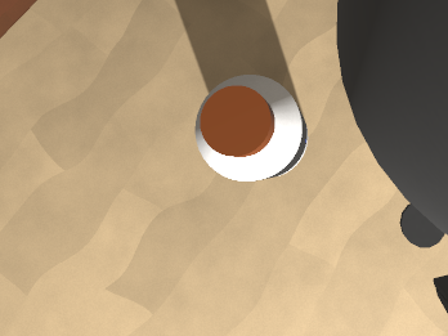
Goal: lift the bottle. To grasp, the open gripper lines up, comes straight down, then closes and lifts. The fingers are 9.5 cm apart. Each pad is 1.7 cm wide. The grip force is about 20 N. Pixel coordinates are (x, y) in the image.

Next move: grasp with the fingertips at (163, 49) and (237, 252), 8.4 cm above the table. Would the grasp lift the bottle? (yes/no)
no
